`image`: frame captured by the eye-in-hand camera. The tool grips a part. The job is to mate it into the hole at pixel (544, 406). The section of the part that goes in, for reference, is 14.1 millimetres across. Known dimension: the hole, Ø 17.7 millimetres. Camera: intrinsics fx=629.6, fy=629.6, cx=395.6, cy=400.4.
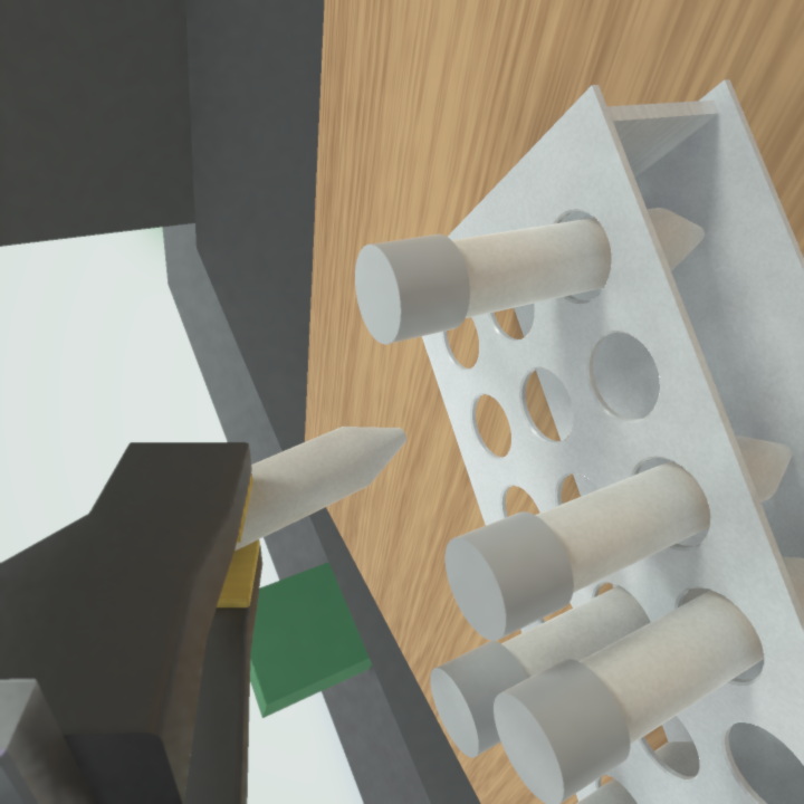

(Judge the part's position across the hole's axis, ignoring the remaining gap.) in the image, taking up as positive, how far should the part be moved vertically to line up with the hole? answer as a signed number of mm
-3.1 mm
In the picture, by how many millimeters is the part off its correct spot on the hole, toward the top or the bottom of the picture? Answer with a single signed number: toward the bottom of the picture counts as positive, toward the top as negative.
-3.1 mm
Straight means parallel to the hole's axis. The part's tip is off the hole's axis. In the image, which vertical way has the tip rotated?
Up
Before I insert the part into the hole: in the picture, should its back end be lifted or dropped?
Lifted
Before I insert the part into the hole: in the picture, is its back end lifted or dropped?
Dropped
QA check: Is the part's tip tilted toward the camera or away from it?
The tip is tilted 2° away from the camera.
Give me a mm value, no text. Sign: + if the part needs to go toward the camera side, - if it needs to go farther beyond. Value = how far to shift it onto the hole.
10.7
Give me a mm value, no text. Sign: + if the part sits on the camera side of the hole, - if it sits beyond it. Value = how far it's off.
-10.7
